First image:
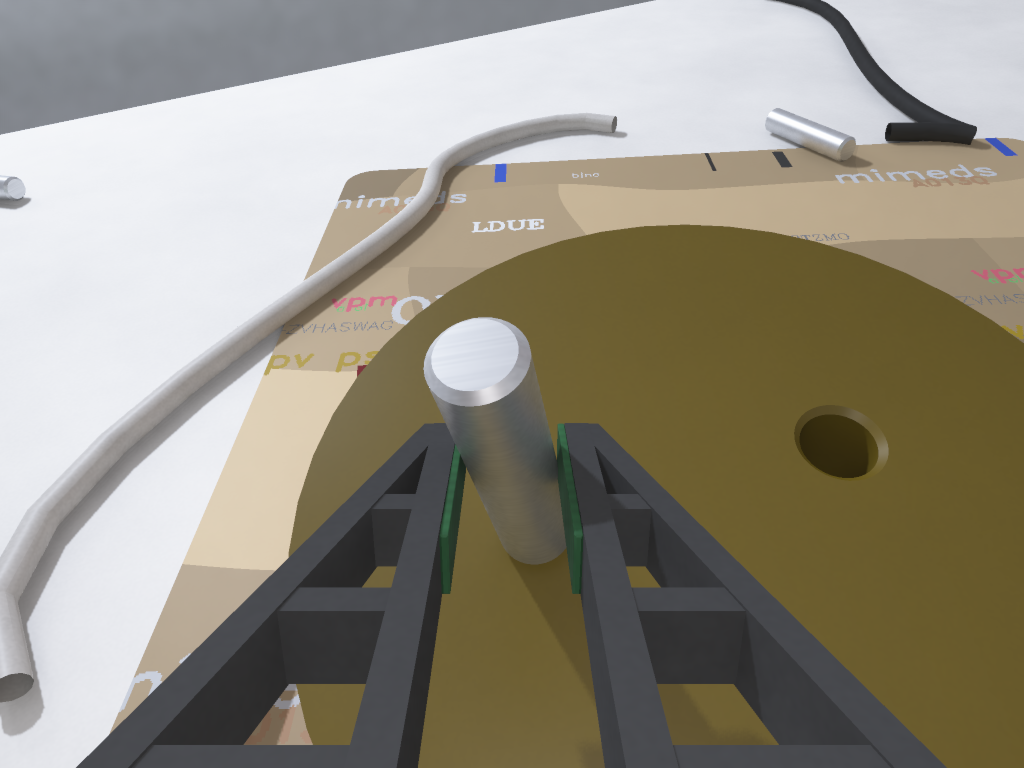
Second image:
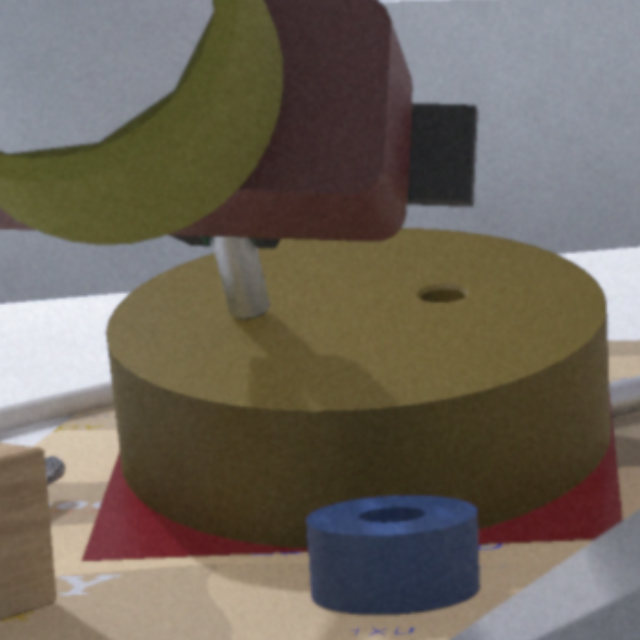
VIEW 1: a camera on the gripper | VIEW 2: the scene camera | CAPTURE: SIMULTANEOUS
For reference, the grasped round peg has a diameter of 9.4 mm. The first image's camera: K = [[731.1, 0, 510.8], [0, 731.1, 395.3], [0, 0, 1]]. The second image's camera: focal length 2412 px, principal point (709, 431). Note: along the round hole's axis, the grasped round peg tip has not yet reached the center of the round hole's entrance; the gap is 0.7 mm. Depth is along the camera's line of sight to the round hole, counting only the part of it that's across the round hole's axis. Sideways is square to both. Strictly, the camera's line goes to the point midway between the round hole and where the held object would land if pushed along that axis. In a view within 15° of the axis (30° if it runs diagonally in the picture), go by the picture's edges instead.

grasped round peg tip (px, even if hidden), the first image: (536, 531)
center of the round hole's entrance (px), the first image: (840, 441)
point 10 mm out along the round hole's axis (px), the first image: (865, 399)
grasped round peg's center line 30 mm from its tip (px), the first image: (494, 410)
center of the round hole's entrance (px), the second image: (442, 293)
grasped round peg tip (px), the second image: (250, 312)
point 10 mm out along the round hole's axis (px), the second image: (440, 253)
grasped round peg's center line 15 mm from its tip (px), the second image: (236, 252)
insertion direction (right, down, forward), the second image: [0.01, 0.91, 0.41]
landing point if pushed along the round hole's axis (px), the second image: (251, 315)
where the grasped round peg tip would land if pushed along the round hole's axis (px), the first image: (536, 534)
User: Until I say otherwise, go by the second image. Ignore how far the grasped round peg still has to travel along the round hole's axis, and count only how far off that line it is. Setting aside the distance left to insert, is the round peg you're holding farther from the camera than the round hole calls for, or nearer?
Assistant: Nearer
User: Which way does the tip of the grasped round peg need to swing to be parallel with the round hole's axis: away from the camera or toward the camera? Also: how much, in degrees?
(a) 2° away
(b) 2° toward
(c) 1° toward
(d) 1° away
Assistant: b
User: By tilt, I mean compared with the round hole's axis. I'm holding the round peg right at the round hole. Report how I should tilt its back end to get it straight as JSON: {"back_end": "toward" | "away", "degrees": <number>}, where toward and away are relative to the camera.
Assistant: {"back_end": "away", "degrees": 2}
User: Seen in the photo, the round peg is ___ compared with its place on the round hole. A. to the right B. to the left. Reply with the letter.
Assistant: B
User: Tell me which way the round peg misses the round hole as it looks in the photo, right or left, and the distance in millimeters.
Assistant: Left, 44 millimeters
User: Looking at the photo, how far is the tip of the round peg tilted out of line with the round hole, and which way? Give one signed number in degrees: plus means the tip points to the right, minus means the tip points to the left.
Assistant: 7°
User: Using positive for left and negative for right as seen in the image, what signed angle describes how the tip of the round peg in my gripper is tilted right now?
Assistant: -7°
